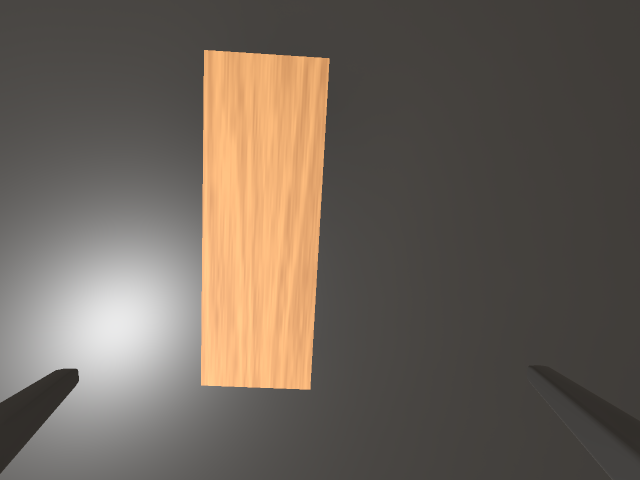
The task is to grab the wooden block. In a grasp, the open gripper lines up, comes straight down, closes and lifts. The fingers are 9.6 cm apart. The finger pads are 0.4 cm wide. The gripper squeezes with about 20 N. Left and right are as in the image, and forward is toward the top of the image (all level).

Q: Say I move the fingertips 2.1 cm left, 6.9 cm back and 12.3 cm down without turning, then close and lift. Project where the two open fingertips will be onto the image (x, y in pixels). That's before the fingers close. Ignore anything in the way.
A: (167, 387) and (360, 385)

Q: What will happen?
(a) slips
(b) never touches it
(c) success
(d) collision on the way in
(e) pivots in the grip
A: b

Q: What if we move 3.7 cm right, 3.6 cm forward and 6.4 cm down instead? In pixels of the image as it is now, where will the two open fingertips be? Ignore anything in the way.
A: (273, 180) and (558, 182)

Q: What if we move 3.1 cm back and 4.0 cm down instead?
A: (150, 405) and (459, 402)

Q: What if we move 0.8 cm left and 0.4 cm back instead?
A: (43, 392) and (490, 388)

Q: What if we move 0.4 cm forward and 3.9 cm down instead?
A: (140, 298) and (468, 297)

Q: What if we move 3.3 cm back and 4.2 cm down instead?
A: (153, 407) and (457, 404)

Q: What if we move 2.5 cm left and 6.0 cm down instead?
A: (88, 291) and (374, 290)

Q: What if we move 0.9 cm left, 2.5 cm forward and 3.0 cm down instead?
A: (87, 232) and (450, 233)
